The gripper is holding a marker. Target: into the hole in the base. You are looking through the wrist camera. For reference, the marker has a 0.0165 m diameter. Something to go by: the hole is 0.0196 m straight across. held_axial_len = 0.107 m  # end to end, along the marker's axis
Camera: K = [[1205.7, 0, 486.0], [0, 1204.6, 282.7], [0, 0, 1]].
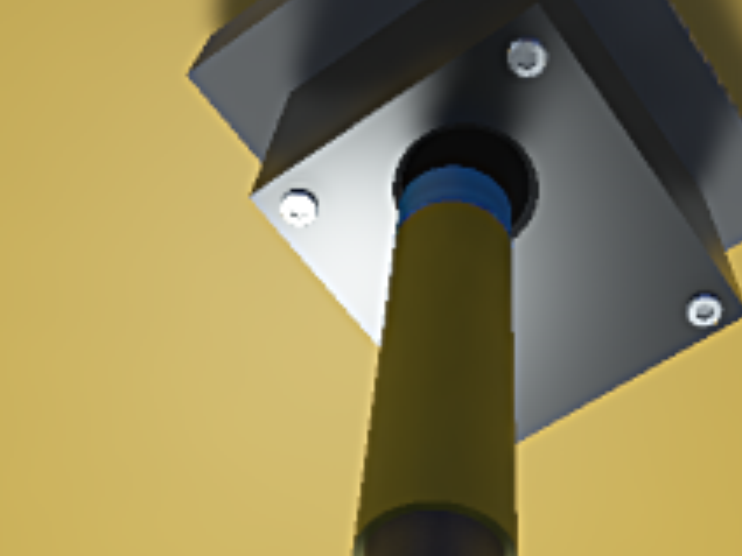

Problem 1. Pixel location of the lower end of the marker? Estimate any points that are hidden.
(454, 213)
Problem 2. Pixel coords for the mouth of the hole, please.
(465, 191)
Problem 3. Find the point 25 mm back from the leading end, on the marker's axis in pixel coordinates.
(449, 312)
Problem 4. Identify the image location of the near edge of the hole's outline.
(467, 130)
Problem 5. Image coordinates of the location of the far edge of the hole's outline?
(463, 248)
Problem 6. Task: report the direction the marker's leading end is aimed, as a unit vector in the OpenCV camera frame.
[0.01, -0.56, 0.83]
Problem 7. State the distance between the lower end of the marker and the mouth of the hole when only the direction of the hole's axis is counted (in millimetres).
7.6
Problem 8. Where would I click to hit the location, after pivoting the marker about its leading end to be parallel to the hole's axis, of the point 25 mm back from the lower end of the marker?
(451, 298)
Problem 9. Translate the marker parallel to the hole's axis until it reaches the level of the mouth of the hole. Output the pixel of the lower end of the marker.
(455, 191)
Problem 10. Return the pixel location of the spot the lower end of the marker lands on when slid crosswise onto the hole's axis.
(465, 212)
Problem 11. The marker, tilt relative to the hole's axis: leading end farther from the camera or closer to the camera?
Closer
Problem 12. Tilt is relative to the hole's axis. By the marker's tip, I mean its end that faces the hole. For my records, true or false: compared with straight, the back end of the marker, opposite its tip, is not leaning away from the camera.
False
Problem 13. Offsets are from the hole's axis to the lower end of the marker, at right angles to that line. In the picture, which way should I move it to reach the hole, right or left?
right
